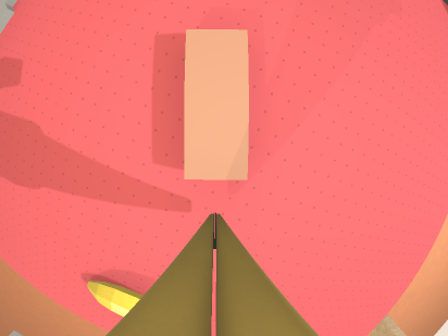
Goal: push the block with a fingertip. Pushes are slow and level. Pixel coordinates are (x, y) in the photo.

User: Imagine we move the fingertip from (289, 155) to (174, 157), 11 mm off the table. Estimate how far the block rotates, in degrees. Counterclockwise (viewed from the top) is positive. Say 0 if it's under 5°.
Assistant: -44
